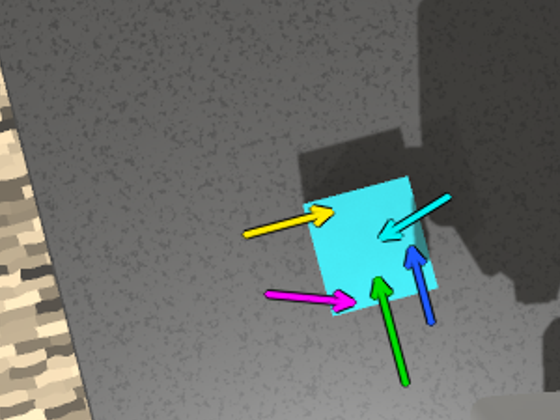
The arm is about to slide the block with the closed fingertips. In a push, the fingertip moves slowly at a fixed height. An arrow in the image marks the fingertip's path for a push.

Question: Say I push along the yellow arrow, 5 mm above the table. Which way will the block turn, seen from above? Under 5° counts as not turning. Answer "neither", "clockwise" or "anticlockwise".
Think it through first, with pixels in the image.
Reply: The push goes from (246, 234) to (329, 212).
In the image, it goes mostly right.
The center of mass is at (368, 244).
The push's line passes above the center of mass.
Pushing right, above the center of mass, turns it clockwise.
Answer: clockwise
